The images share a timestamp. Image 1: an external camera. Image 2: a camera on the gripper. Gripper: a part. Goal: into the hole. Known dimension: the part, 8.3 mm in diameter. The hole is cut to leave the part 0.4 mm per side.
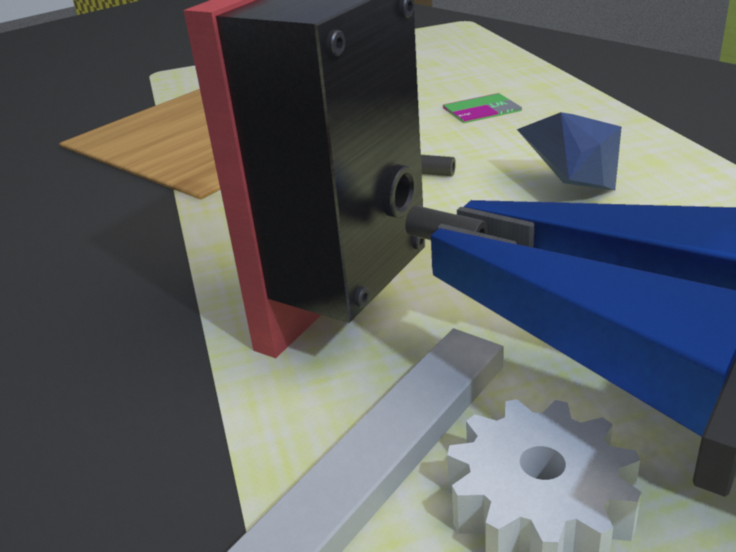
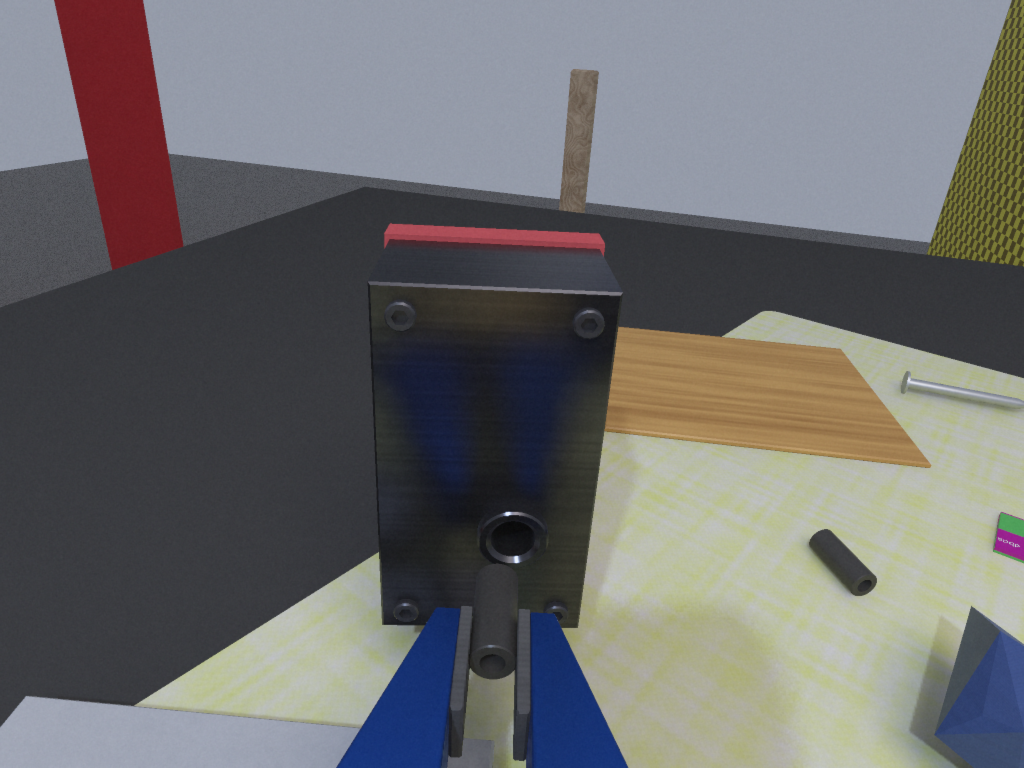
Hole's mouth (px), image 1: (404, 192)
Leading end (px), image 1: (413, 220)
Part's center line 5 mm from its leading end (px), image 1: (429, 224)
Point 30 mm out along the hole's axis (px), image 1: (509, 212)
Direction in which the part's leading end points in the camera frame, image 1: [-0.83, -0.24, 0.51]
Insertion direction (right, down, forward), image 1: [-0.85, -0.22, 0.47]
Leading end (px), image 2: (497, 579)
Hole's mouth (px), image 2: (513, 542)
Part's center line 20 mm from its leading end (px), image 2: (492, 662)
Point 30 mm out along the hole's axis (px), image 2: (518, 666)
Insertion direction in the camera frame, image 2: [-0.03, -0.44, 0.90]
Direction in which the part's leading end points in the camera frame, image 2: [0.02, -0.44, 0.90]
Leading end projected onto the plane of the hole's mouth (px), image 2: (497, 566)
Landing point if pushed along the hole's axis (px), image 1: (400, 217)
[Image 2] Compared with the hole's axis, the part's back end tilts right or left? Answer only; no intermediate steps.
Left
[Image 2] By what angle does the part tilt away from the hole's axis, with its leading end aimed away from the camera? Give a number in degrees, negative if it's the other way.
0
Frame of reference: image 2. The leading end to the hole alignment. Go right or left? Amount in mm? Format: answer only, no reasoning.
Right, 3 mm
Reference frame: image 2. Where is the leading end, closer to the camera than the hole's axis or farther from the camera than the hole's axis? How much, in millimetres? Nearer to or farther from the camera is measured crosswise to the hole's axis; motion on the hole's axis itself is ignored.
Farther, 6 mm
